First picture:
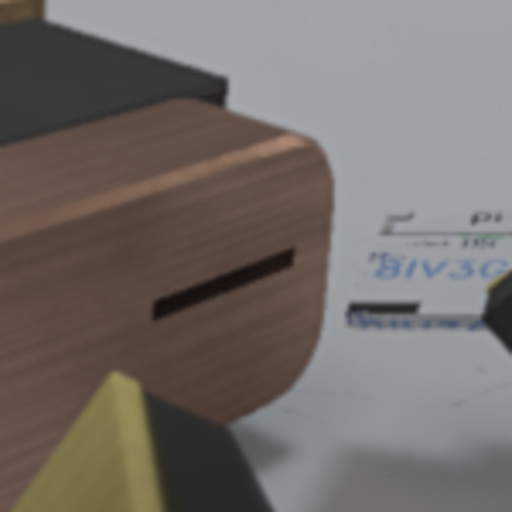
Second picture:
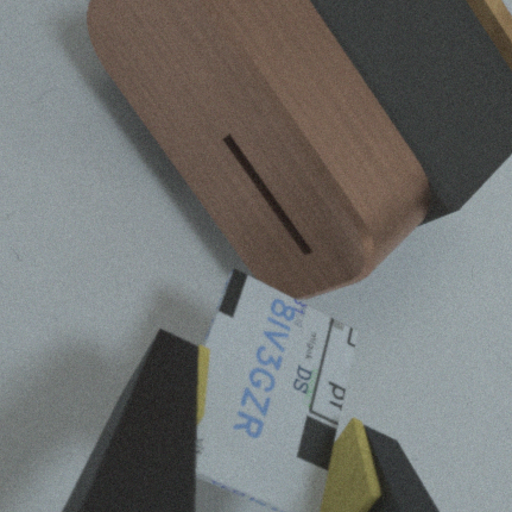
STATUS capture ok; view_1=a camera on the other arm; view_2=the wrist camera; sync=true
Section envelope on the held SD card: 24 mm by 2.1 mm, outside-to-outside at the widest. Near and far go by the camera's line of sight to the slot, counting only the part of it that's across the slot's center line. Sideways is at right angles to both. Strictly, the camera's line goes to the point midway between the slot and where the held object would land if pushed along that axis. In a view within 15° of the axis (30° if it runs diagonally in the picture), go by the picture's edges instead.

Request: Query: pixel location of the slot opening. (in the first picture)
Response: [226, 283]
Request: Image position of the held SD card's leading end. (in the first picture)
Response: [368, 268]
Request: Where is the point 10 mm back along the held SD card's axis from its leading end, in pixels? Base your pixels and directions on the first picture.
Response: [450, 269]
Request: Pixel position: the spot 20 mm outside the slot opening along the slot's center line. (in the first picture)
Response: [362, 338]
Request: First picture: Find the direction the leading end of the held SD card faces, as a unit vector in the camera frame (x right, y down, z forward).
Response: [-0.92, 0.05, 0.39]
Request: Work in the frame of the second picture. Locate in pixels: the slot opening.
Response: [267, 195]
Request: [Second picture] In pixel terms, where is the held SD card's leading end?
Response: [294, 302]
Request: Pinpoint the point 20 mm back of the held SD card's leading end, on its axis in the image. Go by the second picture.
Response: [262, 413]
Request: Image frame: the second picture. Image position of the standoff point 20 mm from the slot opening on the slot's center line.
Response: [184, 260]
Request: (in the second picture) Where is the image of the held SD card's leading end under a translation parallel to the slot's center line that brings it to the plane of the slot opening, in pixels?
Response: [322, 275]
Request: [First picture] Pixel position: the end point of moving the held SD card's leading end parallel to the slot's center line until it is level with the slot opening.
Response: [318, 249]
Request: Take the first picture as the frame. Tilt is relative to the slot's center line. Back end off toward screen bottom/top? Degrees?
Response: Toward screen top, 19°
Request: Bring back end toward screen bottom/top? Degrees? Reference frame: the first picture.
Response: Toward screen bottom, 19°
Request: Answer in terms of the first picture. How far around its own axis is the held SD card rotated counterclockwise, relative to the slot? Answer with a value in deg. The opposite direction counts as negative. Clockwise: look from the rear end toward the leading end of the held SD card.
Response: 11
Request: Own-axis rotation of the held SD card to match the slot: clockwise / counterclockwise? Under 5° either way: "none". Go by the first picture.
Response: Clockwise
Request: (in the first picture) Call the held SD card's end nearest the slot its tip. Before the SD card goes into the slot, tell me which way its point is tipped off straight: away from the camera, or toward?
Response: Toward
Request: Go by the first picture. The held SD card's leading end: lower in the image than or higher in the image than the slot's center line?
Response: Higher
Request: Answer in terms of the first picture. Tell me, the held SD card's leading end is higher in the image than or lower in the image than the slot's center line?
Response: Higher
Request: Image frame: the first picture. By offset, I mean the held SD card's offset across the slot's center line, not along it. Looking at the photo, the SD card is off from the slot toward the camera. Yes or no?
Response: No
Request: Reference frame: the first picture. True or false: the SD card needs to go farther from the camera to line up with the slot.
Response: False
